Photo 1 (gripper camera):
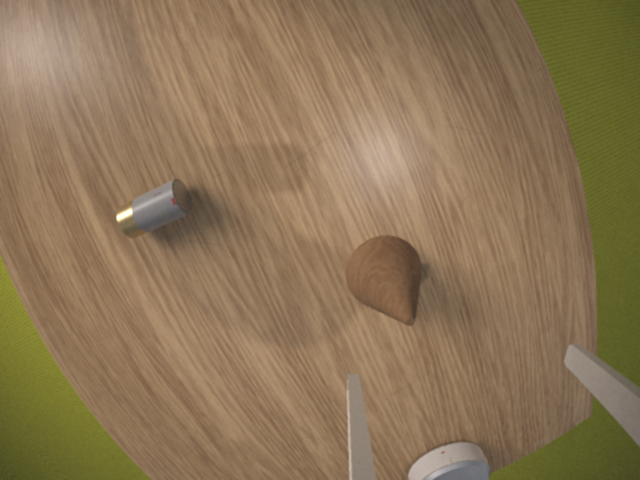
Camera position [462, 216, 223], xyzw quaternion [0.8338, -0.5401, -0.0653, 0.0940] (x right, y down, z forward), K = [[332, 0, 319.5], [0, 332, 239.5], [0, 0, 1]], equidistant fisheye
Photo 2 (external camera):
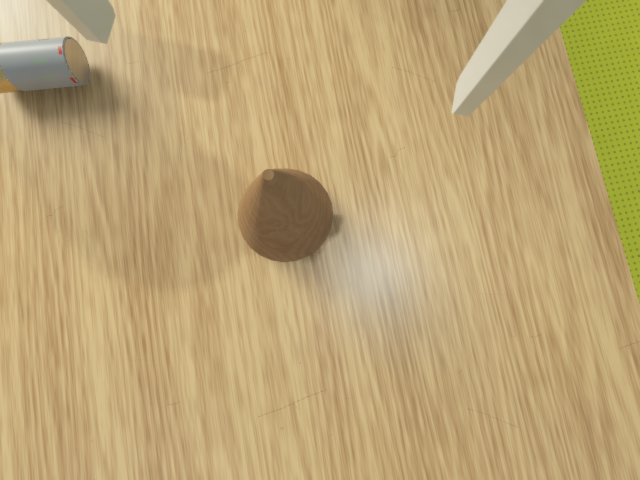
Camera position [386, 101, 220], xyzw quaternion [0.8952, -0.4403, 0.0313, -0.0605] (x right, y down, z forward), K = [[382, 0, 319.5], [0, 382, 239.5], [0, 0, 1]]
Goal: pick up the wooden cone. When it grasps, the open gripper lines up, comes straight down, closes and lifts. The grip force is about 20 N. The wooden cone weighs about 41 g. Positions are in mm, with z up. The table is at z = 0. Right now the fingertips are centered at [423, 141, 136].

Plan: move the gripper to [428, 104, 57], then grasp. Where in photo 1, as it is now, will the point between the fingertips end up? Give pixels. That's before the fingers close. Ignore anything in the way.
[473, 302]

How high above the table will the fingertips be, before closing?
57 mm

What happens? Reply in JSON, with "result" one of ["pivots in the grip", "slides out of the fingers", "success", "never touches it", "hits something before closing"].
{"result": "hits something before closing"}

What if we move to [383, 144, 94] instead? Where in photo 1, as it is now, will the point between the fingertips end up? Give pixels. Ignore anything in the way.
[392, 383]
